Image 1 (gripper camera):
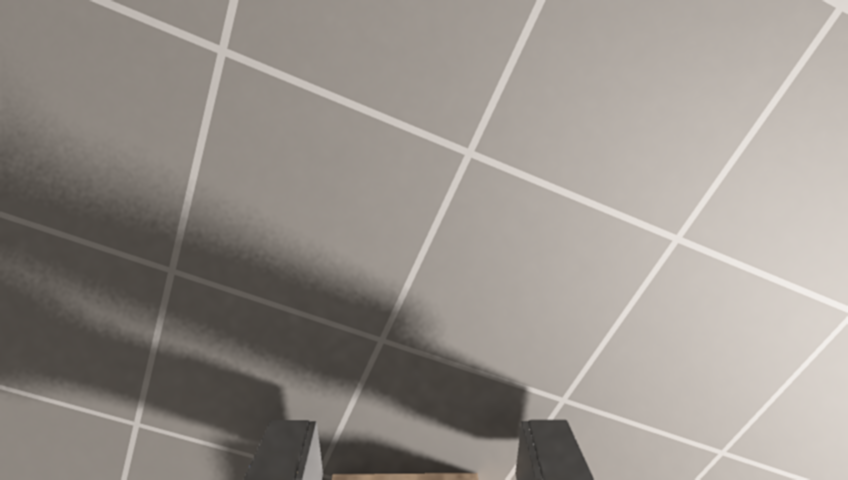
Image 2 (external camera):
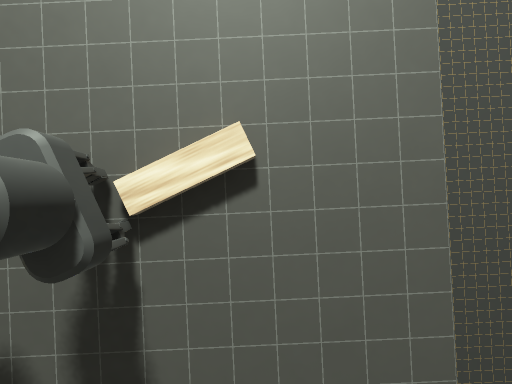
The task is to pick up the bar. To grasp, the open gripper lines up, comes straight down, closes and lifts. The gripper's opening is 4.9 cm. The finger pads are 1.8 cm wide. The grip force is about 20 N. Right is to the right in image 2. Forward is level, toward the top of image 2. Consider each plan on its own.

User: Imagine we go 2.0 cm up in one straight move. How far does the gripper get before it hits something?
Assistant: All the way

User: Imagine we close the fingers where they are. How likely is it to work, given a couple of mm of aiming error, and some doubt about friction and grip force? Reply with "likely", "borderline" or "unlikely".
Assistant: unlikely

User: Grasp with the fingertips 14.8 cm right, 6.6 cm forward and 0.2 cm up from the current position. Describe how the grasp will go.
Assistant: It's held firmly, and lifts cleanly.

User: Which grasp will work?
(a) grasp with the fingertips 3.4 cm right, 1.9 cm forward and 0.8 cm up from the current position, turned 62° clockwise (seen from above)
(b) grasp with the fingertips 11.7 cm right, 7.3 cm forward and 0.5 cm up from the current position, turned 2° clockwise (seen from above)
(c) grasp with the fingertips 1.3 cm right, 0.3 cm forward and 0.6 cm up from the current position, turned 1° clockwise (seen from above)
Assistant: (c)
